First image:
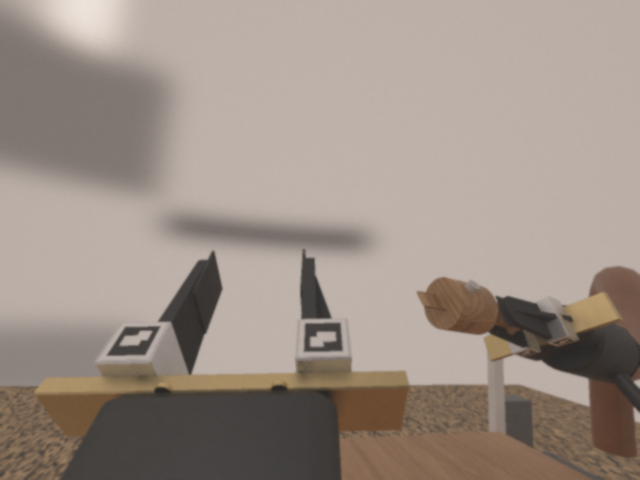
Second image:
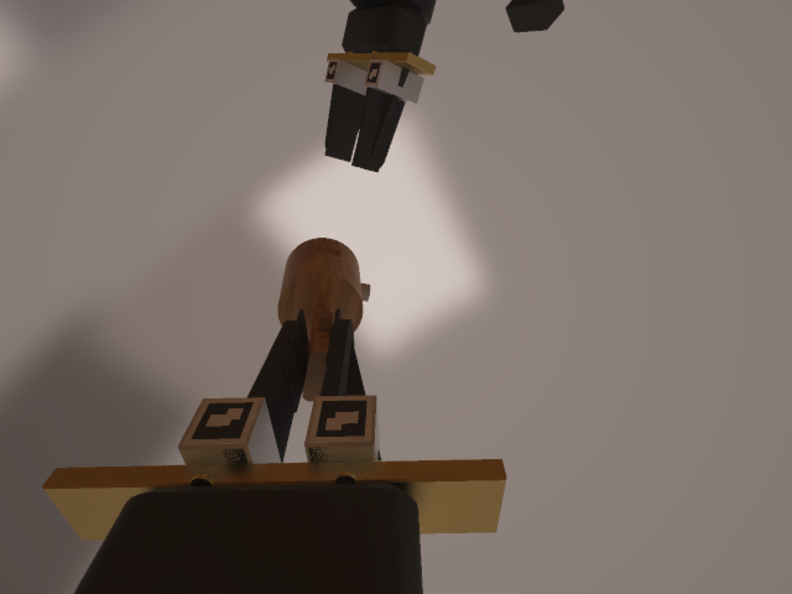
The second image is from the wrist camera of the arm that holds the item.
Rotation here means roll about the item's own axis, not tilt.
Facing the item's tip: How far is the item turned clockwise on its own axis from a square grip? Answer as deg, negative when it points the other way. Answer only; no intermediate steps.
-16

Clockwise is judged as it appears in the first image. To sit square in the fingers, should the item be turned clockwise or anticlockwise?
Clockwise
